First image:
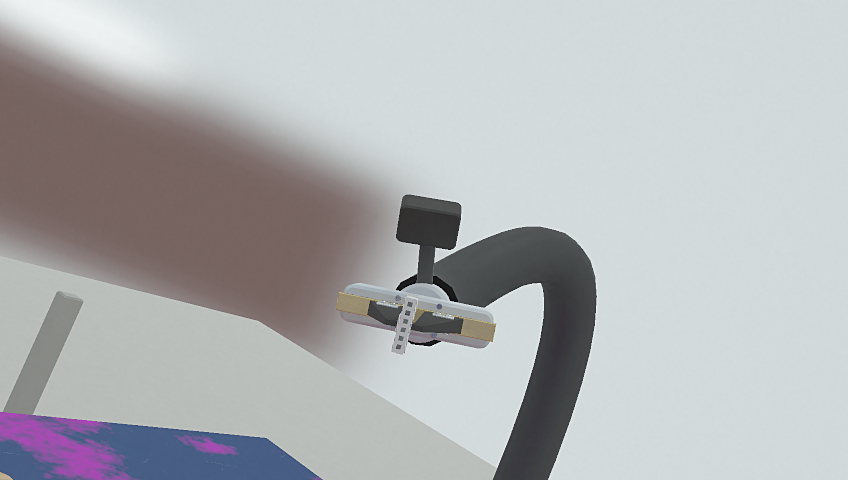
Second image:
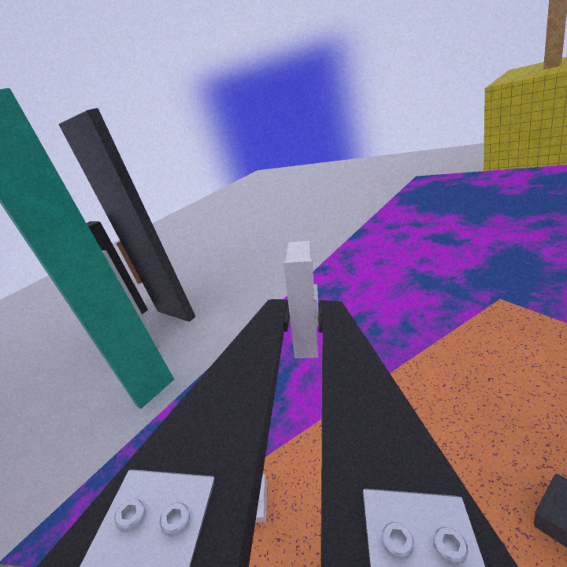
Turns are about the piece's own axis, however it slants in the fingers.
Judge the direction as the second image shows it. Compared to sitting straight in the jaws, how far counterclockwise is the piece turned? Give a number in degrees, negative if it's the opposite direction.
4
